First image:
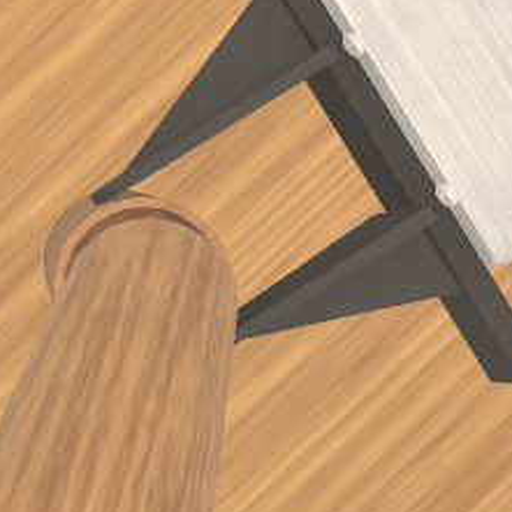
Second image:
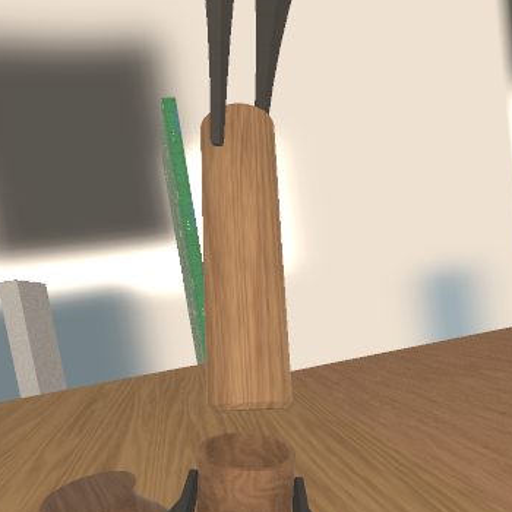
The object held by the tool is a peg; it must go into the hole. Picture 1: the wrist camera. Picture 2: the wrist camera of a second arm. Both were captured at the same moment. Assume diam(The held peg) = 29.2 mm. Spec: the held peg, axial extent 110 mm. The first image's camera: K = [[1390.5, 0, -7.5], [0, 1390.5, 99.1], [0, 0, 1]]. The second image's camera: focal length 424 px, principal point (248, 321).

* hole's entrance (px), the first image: (144, 287)
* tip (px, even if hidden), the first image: (152, 295)
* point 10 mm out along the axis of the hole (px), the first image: (150, 293)
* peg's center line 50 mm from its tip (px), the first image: (115, 423)
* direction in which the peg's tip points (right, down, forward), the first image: [0.21, -0.22, 0.95]
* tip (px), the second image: (249, 409)
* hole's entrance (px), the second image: (247, 449)
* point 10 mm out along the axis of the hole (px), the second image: (249, 421)
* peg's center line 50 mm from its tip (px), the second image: (243, 270)
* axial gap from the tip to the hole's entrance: 14.0 mm
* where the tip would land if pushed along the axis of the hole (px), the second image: (247, 449)
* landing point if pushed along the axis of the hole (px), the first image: (144, 287)

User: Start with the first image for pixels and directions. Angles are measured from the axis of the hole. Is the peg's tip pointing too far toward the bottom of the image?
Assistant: No

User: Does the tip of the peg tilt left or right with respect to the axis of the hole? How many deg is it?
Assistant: right, 12°

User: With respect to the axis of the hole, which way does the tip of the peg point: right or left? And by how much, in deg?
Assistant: right, 12°

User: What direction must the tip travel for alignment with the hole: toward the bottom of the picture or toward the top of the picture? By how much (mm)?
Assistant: 0.0 mm

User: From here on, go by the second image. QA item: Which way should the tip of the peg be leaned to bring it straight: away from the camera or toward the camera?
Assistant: The tip should be leaned 18° away from the camera.

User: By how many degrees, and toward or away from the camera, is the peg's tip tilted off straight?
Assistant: 18 degrees, toward the camera.
